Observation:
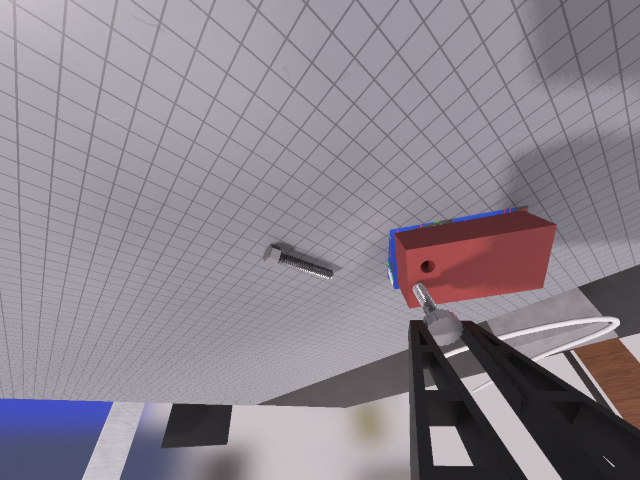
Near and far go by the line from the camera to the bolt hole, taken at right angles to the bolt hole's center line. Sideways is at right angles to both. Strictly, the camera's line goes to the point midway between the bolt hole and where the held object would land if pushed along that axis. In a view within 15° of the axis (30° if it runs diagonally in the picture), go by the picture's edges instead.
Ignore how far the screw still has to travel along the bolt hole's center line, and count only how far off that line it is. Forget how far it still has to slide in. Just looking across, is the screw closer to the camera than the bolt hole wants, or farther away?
farther away

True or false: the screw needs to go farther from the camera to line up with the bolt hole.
False

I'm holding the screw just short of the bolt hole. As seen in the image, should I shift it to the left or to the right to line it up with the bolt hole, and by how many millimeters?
To the right, 9.2 mm

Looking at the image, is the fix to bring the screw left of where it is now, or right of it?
The fix is to bring it right.
